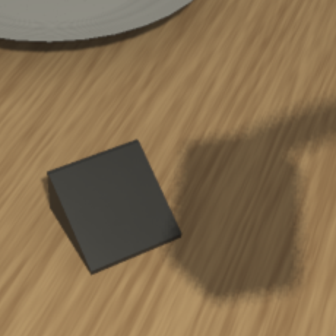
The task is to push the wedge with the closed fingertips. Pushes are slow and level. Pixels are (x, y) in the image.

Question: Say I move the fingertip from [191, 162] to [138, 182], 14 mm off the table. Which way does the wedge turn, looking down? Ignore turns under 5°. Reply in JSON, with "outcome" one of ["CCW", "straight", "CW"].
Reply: {"outcome": "straight"}

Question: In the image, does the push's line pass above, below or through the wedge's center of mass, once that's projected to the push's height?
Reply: Through it
